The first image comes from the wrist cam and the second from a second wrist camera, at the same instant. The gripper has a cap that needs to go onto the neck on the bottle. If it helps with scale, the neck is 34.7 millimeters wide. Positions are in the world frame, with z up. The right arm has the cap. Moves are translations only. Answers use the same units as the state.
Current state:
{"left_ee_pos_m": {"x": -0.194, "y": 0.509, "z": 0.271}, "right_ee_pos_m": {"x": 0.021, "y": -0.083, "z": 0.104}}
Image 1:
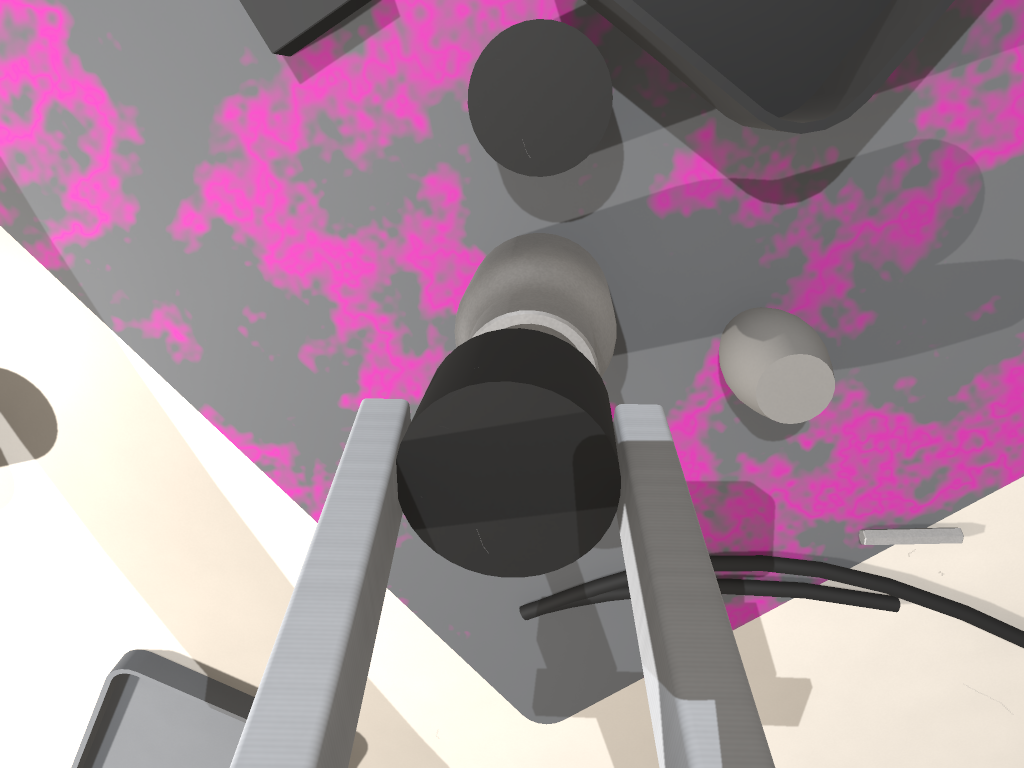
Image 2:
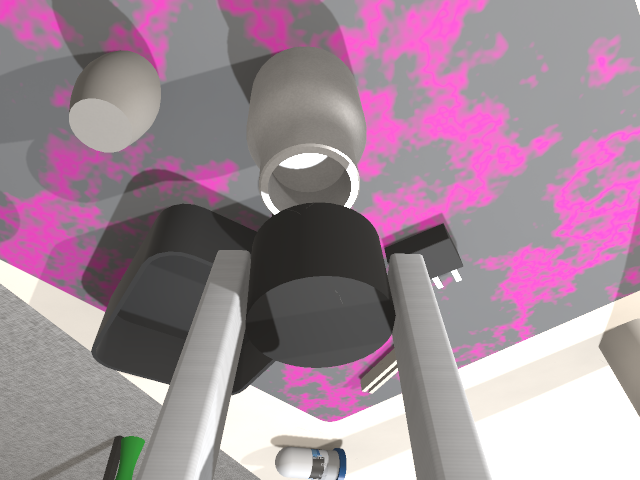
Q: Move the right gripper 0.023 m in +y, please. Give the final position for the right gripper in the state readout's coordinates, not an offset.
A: {"x": 0.021, "y": -0.060, "z": 0.104}
